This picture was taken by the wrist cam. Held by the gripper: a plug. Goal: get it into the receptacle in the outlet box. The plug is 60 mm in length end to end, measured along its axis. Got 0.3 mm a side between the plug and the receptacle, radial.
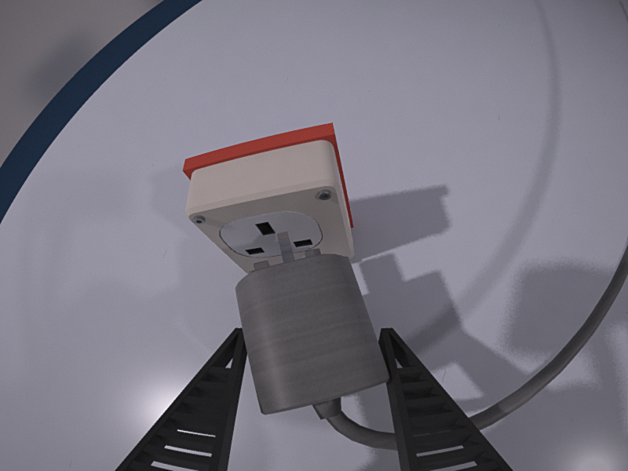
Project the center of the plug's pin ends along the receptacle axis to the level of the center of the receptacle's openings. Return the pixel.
[284, 234]
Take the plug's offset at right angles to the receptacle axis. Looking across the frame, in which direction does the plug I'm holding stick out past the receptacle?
To the right.
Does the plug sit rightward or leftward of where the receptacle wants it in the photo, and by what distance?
Rightward, 5.1 mm
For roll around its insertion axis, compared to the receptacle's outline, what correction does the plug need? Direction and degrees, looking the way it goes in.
Counterclockwise 12°
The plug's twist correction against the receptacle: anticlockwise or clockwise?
The twist correction is anticlockwise.
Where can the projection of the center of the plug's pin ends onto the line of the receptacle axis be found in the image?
[271, 250]
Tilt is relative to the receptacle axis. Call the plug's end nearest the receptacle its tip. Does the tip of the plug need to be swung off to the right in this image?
Yes.
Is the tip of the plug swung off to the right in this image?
No.
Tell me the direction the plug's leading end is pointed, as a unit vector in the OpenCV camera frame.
[-0.26, -0.83, 0.49]
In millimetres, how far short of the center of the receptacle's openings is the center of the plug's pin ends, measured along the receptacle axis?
5.7 mm
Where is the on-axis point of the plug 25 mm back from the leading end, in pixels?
[299, 305]
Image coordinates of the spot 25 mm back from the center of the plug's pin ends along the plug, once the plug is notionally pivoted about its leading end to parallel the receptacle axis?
[287, 308]
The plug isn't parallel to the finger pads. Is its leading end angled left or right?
left
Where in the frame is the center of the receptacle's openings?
[271, 237]
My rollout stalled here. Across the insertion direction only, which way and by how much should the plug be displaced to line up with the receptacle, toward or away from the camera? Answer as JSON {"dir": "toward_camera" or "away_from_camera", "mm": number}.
{"dir": "away_from_camera", "mm": 2.7}
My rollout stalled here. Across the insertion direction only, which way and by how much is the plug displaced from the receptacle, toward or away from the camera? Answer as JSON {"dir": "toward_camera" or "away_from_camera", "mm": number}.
{"dir": "toward_camera", "mm": 2.7}
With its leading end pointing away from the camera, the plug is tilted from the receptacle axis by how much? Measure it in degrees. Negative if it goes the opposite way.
2
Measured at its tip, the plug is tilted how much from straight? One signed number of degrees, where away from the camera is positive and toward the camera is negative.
+2°
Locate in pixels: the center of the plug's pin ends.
[284, 246]
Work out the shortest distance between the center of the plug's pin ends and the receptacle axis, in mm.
5.7
